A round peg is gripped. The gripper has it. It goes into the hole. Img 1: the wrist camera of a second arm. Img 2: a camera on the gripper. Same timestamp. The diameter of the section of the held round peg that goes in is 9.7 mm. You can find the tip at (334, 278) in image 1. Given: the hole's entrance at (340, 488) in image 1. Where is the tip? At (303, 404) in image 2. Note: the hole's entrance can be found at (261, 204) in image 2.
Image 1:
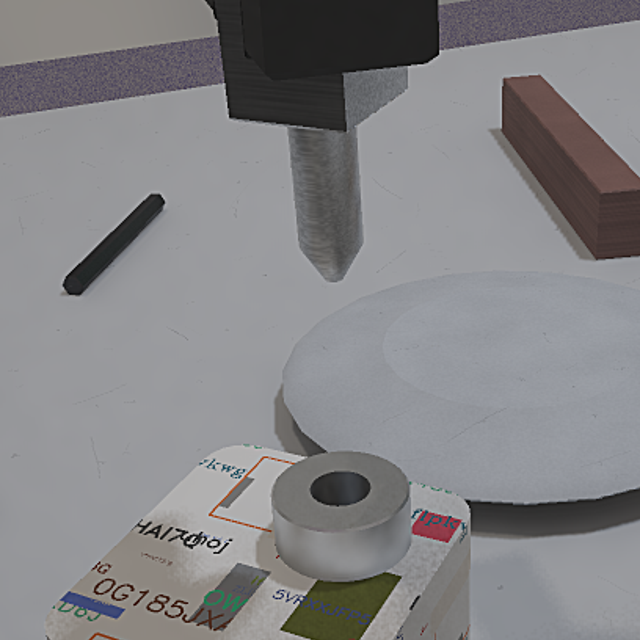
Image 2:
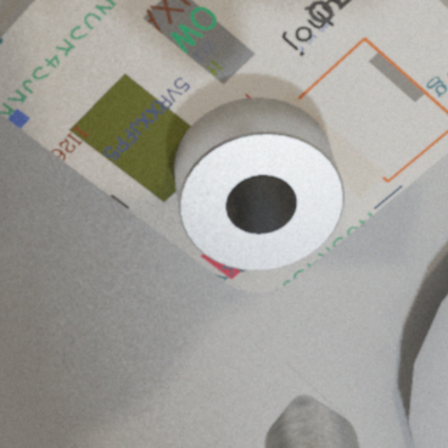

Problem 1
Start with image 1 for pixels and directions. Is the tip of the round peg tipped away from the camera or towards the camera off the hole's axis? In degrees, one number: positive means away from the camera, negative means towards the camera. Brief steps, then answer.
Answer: If it were straight, the round peg would be seen about 65° from end-on
It's seen about 63° from end-on
Its tail end leans 65 - 63 = 2° towards the camera, so its tip points away from the camera
So: 2
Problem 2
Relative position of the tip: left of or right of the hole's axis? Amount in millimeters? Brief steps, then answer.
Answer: Tip at (334, 278), hole at (340, 488)
Gap along the axis ≈ 38.6 mm
Pushed straight in, it lands at (346, 486)
Its miss has a component of 6.7 px right
Scale that way ≈ 5.93 px/mm
Offset = 6.7 / 5.93 = 1.1 mm
So: 1.1 mm right
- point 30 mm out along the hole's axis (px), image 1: (330, 329)
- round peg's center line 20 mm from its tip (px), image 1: (324, 152)
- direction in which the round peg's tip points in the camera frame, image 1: [0.08, 0.84, 0.54]
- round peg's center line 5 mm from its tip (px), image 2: (309, 437)
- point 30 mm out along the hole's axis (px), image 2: (292, 344)
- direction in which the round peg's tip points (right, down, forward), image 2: [0.06, -0.45, 0.89]
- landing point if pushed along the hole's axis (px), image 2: (260, 211)
